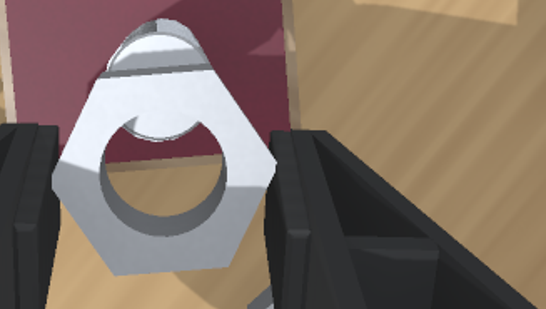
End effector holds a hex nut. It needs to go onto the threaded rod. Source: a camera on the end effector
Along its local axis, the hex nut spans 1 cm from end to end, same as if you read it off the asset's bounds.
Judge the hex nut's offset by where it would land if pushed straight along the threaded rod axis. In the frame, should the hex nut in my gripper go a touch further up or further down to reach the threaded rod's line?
up

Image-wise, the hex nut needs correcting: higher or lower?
Higher
